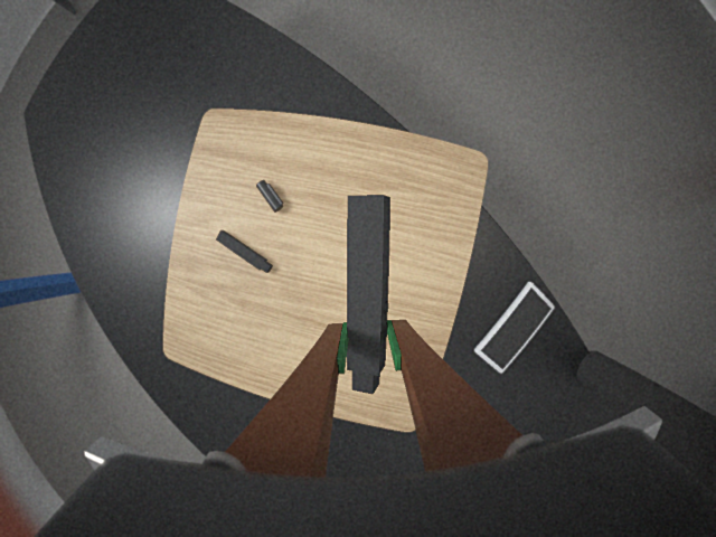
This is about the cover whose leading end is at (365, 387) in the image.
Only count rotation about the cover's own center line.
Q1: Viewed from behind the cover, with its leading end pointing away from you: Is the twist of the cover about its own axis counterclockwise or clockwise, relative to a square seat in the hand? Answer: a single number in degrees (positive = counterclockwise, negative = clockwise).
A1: -20
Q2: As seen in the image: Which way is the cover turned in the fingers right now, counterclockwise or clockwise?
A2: clockwise
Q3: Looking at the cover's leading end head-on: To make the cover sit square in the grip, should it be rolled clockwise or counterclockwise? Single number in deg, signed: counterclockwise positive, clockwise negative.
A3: -20
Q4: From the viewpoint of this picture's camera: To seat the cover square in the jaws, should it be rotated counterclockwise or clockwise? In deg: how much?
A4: counterclockwise, 20 degrees
